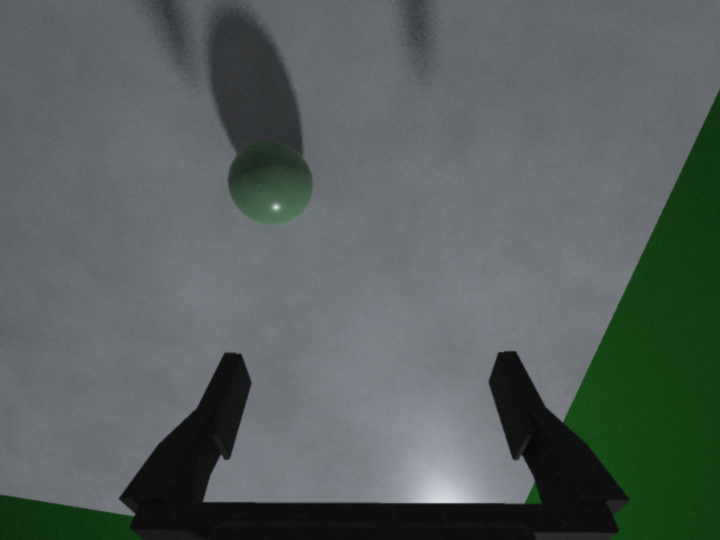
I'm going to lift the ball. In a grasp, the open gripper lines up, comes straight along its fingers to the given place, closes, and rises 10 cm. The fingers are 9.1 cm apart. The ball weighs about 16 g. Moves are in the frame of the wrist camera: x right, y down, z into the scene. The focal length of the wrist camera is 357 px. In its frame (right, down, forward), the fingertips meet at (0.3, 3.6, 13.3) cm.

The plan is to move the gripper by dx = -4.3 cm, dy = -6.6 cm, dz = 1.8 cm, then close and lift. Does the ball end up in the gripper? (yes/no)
no

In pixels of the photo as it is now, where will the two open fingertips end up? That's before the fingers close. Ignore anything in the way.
(158, 199) and (373, 196)

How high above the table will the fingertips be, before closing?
2.9 cm

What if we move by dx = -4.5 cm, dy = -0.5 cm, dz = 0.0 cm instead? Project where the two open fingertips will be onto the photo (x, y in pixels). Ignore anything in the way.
(128, 353) and (371, 352)

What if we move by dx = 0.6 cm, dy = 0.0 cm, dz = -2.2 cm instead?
(242, 387) and (538, 386)

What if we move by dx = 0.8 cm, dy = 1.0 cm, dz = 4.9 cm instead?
(292, 360) and (471, 359)
